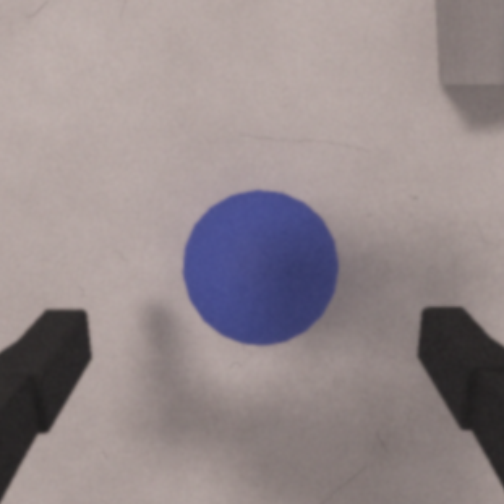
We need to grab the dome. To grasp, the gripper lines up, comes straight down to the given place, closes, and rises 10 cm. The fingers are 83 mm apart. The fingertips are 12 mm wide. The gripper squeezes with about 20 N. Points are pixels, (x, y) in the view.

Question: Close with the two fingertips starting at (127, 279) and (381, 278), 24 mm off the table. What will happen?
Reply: It slips out of the fingers as they lift.
